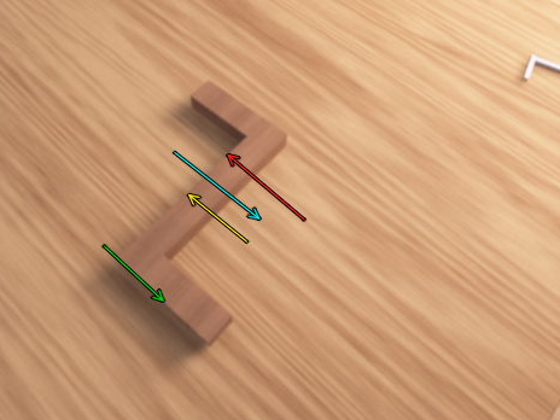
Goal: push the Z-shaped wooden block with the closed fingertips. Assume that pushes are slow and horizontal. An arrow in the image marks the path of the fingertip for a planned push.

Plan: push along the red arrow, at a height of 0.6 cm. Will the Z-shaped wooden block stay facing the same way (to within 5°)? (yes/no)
no
